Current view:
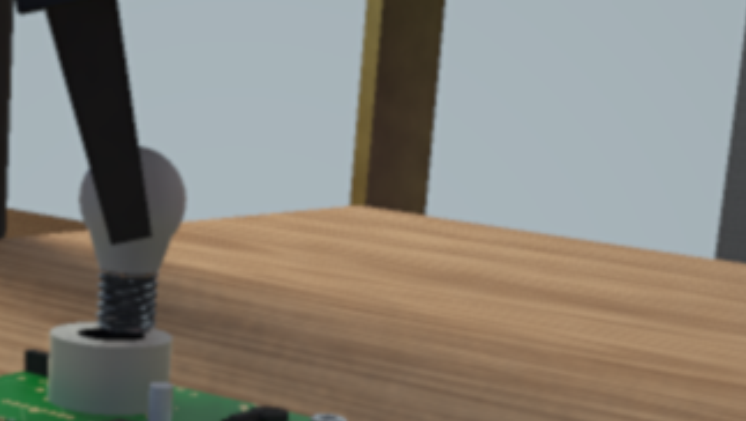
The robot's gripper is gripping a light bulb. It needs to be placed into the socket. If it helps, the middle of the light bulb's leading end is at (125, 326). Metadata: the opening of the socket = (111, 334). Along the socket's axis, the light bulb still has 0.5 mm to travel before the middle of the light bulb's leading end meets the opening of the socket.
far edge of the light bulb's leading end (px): (126, 318)
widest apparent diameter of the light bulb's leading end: 59 px
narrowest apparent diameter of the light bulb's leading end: 15 px
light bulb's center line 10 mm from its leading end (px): (128, 276)
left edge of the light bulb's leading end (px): (96, 324)
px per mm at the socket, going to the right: 5.2
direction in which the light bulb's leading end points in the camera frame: [-0.07, 0.95, 0.30]
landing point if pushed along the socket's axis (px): (125, 329)
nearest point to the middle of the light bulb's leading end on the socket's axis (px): (111, 331)

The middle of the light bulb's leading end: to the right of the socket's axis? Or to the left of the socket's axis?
right

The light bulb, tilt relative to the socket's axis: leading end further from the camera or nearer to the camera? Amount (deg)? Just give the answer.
further, 4 degrees

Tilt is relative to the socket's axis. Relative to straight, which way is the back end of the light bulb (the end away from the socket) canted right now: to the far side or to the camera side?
Camera side

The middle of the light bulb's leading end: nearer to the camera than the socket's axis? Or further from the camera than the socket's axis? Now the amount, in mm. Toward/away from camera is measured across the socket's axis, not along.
Unclear from this view: probably between 1.0 mm nearer and 9.0 mm further. I'd look again from closer, or from another side.
